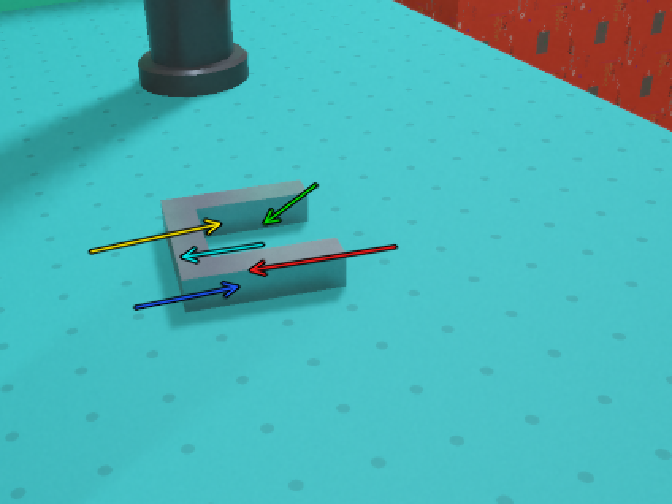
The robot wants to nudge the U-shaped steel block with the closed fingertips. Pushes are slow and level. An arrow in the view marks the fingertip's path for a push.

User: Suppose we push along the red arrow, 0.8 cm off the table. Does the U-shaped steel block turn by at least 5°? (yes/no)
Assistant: yes
